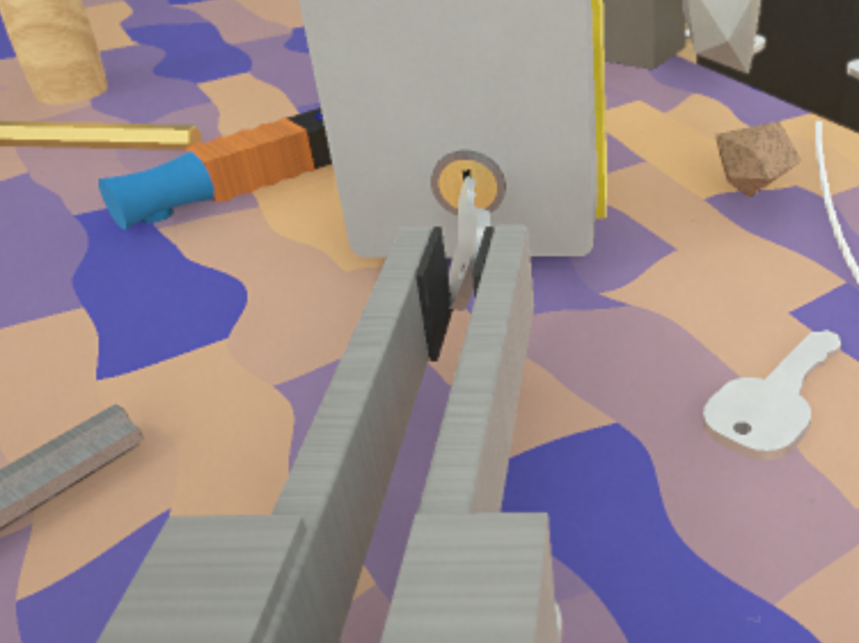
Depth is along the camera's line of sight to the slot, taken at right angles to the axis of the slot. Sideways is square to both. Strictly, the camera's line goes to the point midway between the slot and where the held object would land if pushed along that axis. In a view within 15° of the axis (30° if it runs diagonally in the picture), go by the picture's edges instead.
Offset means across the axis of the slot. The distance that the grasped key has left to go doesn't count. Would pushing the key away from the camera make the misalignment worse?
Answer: No

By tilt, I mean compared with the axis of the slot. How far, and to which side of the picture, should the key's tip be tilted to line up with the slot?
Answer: 9° to the right

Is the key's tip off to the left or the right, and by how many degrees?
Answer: The left, 9°

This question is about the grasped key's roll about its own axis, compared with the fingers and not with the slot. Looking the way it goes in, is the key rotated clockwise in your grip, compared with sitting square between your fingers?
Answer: Yes

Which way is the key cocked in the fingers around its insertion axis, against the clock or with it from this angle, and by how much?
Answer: With the clock, 24°

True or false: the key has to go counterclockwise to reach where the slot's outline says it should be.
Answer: True.

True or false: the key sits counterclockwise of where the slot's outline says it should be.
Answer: False.

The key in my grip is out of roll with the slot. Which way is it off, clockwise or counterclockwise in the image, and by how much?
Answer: Clockwise, by 24°.
